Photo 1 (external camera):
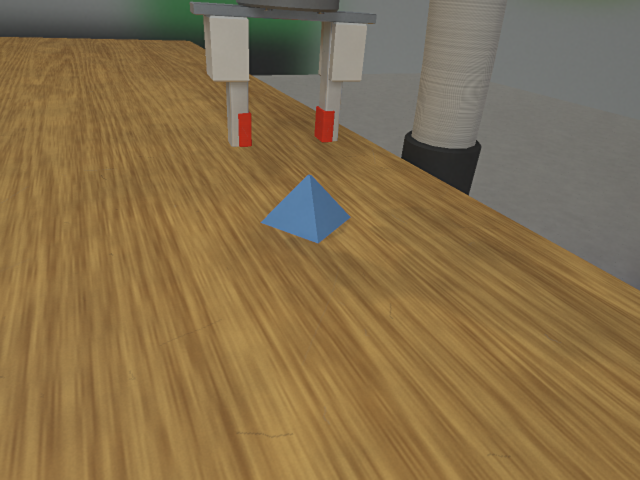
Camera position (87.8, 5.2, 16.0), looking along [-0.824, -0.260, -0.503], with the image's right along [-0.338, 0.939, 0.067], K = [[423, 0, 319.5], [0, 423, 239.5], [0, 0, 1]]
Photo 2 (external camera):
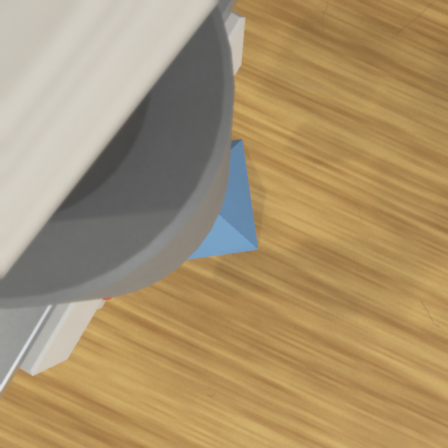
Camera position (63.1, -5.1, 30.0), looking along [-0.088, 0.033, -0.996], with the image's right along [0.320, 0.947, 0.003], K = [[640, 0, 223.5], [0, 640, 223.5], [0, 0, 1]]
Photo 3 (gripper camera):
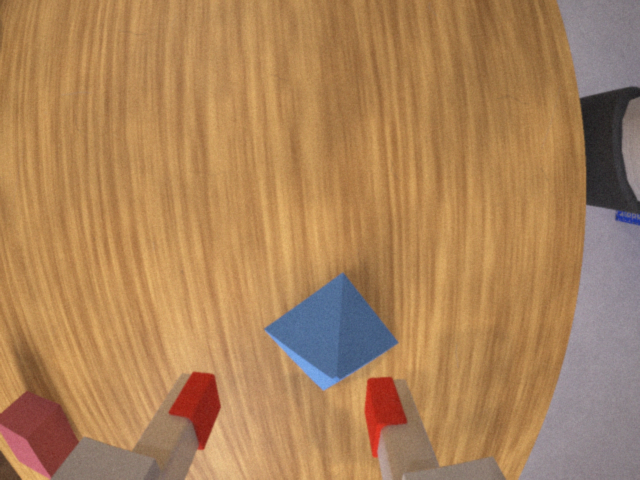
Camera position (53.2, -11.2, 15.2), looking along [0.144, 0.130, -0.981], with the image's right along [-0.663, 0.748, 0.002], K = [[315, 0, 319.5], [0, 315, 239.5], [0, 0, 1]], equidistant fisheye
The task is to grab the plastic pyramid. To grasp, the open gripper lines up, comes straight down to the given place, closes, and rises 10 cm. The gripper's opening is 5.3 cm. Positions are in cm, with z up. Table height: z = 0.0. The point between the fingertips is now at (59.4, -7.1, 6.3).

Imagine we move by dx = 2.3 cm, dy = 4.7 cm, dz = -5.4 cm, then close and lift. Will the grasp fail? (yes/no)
yes

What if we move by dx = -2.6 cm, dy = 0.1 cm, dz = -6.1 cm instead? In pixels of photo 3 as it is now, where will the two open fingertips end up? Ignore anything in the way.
(282, 287) and (386, 287)

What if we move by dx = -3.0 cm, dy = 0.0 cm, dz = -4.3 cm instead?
(281, 295) and (398, 294)

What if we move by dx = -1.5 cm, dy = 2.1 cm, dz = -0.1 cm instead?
(289, 398) and (432, 392)
